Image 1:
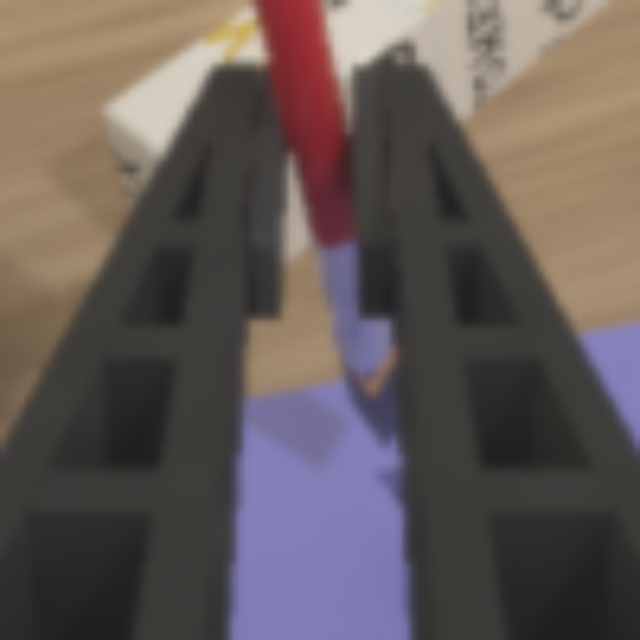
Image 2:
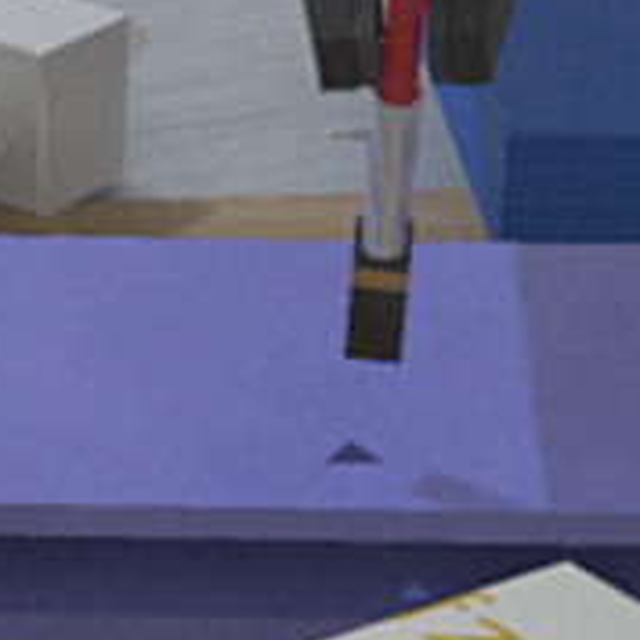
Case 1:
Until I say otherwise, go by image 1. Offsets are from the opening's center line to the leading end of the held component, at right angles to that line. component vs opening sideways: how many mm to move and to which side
1 mm, right
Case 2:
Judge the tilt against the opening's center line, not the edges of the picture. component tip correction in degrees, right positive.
-2.2
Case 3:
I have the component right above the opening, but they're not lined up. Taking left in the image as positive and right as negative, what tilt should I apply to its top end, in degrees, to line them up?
-2.2°
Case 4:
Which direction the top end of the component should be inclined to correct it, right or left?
It should be inclined to the right.
